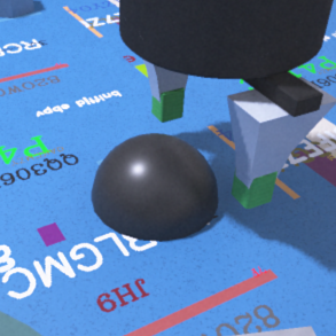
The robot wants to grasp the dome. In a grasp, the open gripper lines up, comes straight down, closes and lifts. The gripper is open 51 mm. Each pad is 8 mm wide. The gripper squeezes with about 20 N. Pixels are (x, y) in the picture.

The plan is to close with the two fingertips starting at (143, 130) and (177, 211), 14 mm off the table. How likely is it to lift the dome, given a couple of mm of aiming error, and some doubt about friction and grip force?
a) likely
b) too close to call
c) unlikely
b
